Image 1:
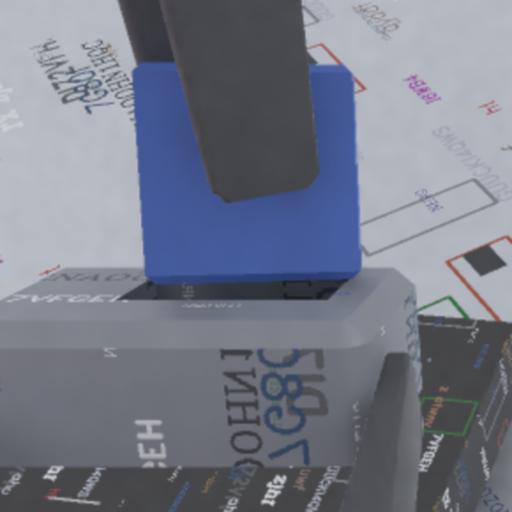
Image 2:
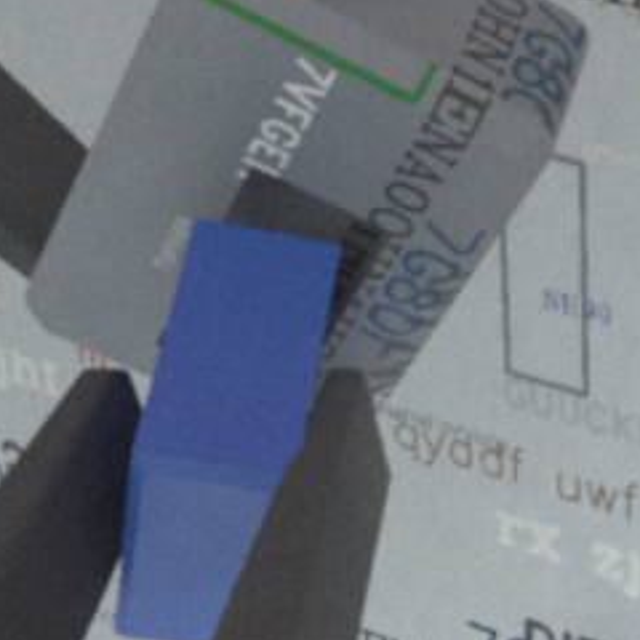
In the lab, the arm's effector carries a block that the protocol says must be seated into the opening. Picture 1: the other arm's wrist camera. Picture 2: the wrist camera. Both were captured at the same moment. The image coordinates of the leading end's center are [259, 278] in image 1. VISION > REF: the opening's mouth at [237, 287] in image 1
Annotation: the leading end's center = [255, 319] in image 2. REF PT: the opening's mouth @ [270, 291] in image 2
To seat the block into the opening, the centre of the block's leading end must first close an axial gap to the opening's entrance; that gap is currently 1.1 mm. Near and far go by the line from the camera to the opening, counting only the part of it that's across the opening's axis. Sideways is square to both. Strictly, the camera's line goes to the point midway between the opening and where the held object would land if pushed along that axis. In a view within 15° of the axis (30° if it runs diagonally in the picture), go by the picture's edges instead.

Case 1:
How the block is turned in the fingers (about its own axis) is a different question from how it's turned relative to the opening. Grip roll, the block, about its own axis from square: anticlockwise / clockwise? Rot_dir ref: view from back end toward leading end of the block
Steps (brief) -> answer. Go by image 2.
Across its leading end, its midline runs from [197, 309] to [311, 329]
Square in the fingers, that would run from [199, 322] to [310, 316]
So it's rolled about 21° clockwise
Final answer: clockwise
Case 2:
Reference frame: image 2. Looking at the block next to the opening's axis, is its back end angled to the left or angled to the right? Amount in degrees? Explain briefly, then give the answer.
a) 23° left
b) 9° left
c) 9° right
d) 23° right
Leading end at [255, 319]
20 mm back along its center line: [209, 517]
If it were straight, that would be at [168, 503]
The difference has a component of 43.4 px to the right
At about 13.97 px/mm, that's 43.4 / 13.97 = 3.1 mm
Its back end leans asin(3.1 / 20) = 9° that way, so its leading end points to the left
Final answer: c
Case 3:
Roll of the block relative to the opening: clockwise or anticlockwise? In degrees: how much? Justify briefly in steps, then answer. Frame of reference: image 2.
Across its leading end, its midline runs from [197, 309] to [311, 329]
Matched to the opening, that would run from [200, 301] to [308, 337]
So it's rolled about 13° anticlockwise
Final answer: 13° anticlockwise
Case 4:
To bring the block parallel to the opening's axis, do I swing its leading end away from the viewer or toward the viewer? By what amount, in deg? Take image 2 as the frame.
0°
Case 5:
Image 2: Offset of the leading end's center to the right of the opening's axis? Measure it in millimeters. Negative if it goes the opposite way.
-0.2
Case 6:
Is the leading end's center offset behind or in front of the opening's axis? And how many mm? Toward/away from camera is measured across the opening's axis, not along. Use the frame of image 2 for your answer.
2.7 mm behind
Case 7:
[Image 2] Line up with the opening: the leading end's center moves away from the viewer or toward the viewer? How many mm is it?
2.7 mm toward
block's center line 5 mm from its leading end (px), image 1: [257, 236]
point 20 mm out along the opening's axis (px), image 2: [184, 473]
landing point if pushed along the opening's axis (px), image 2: [259, 310]
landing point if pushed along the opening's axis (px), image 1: [260, 287]
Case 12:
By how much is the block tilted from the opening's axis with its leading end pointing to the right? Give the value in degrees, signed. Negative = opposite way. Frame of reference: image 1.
-3
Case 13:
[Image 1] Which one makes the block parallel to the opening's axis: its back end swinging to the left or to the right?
left
